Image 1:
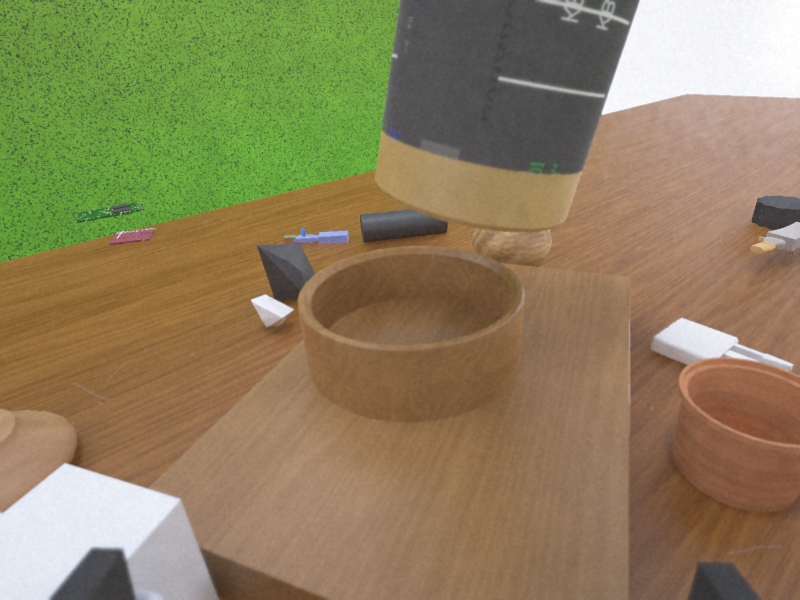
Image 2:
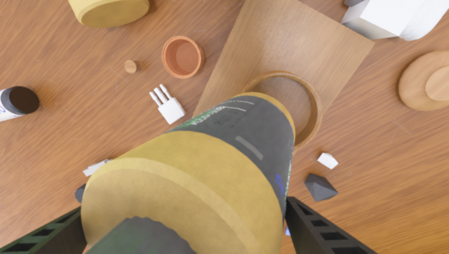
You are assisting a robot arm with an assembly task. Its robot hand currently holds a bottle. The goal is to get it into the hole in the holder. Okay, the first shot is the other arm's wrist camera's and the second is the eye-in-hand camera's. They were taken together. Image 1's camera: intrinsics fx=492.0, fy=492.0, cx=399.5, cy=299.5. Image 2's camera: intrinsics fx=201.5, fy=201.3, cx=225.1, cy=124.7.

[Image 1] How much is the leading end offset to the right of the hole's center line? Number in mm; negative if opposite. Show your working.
Leading end at (468, 198), hole at (409, 287)
Gap along the axis ≈ 28.2 mm
Pushed straight in, it lands at (467, 276)
Its miss has a component of 58.2 px to the right
Scale that way ≈ 2.86 px/mm
Offset = 58.2 / 2.86 = 20.3 mm
Answer: 20.3
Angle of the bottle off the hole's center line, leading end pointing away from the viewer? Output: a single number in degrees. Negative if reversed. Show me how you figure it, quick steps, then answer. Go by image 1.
If it were straight, the bottle would be seen about 73° from end-on
It's seen about 75° from end-on
Its tail end leans 75 - 73 = 2° away from the viewer, so its leading end points toward the viewer
Answer: -2
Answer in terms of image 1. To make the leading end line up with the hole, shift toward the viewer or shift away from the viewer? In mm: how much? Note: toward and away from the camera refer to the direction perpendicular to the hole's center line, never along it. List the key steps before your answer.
Image 1: leading end at (468, 198), hole at (409, 287)
Image 2: leading end at (253, 131), hole at (277, 116)
Let g be the gap along the axis, d the offset away from image 1's camera, and s the offset to the right in image 1
s ≈ 20.3 mm
In image 1 it looks 28.1 mm out along the axis: 0.89 g + 0.45 d - 0.03 s = 28.1
In image 2 it looks 5.0 mm out along the axis: 0.3 g + 0.82 d - 0.49 s = 5.0
Solving: g = 28.3 mm, d = 7.9 mm
Answer: toward, 7.9 mm
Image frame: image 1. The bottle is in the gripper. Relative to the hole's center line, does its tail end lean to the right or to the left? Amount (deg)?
right, 13°
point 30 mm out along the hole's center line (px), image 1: (405, 202)
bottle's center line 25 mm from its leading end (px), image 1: (487, 119)
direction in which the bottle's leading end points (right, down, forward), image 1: [-0.16, 0.87, 0.46]
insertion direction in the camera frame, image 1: [0.05, 0.88, 0.47]
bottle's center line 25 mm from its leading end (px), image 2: (244, 143)
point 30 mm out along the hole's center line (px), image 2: (281, 127)
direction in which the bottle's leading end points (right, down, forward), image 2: [0.35, -0.29, 0.89]
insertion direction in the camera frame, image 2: [0.14, -0.32, 0.94]
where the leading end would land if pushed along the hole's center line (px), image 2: (253, 120)
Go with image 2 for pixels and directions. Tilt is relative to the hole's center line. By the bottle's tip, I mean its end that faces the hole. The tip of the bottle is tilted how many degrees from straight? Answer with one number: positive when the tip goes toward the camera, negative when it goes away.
-3°
